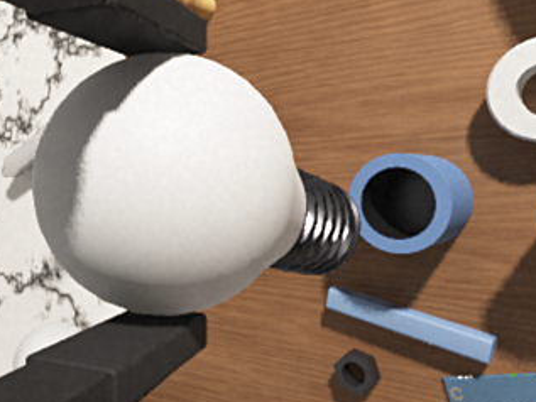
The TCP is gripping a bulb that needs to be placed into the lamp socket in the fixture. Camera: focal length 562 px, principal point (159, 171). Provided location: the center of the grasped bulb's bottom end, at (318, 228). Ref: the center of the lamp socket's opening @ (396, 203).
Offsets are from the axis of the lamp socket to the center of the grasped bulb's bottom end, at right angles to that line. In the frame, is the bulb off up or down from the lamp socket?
down
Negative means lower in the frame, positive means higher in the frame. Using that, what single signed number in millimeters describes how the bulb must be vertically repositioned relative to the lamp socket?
+4.2 mm
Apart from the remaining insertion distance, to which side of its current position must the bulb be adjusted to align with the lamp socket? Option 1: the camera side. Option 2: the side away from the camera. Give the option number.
2
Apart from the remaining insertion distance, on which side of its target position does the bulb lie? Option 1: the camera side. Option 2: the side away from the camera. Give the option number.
1
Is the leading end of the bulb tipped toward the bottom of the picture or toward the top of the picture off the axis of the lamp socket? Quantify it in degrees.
Down, 14°
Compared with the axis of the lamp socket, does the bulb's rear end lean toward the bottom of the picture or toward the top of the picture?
Up
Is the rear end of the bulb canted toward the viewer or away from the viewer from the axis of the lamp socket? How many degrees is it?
Away, 5°
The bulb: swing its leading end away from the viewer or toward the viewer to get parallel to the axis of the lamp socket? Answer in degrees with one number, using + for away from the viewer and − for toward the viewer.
5
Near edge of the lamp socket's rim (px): (435, 197)
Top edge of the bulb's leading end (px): (316, 186)
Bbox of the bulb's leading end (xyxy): [281, 185, 359, 272]
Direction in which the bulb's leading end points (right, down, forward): [0.73, 0.22, 0.65]
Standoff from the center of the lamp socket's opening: 0.0737 m
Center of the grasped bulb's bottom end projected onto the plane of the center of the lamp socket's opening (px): (407, 213)
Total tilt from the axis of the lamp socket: 15°
